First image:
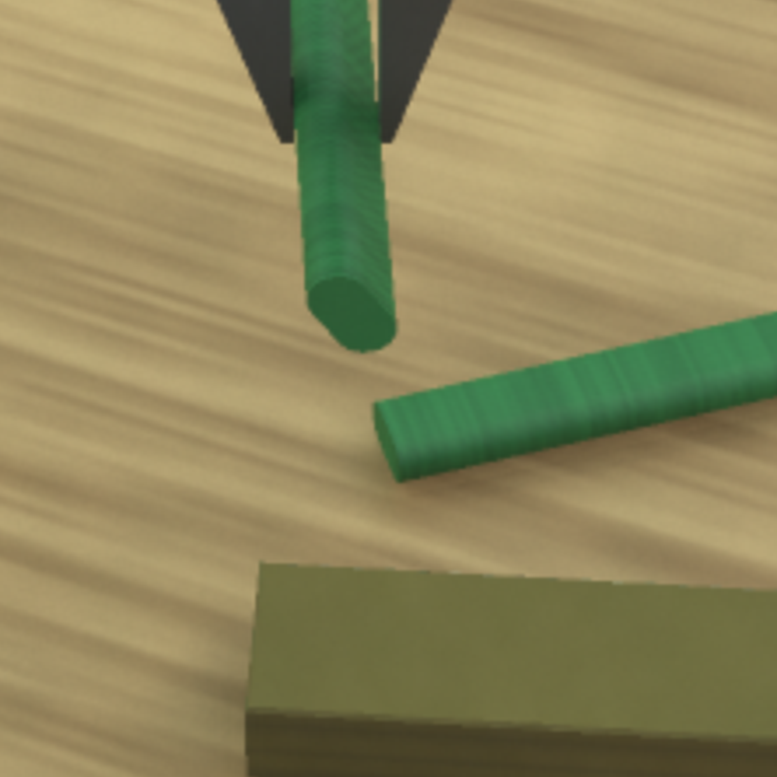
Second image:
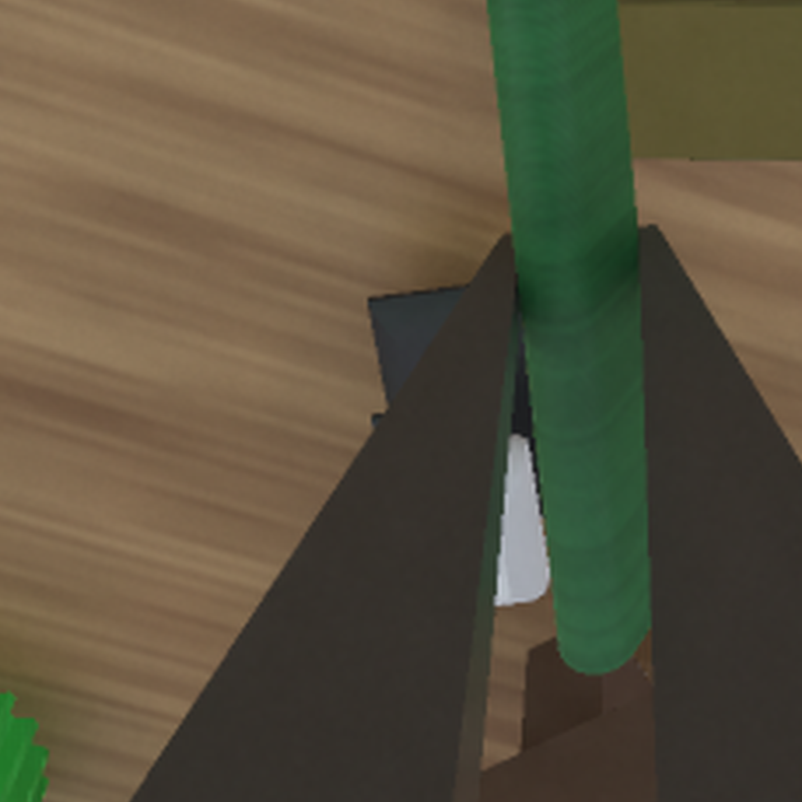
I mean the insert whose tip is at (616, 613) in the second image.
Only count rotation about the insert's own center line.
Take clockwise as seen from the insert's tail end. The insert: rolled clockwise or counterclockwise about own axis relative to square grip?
Clockwise

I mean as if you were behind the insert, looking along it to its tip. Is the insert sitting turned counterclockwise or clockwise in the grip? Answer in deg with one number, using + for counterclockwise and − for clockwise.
-32

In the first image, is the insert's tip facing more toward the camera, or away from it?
Toward
